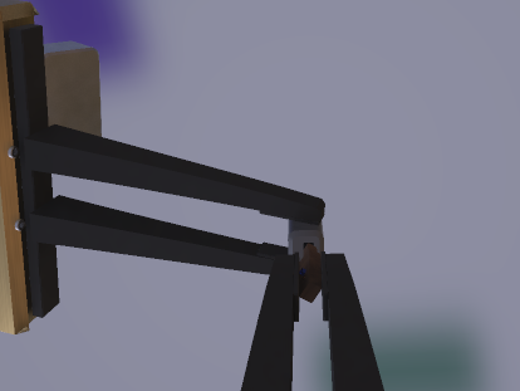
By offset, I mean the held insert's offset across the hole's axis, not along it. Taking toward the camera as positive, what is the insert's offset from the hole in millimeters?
11 mm
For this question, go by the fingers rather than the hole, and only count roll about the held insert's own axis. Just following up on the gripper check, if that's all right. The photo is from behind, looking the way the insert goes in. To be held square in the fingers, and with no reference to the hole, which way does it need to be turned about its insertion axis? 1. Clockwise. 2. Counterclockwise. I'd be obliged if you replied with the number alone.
2
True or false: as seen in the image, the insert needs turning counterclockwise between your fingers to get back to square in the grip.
True
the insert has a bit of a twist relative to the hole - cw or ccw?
cw
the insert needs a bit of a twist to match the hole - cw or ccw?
ccw
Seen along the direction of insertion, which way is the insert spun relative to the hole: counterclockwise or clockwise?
It's spun clockwise.
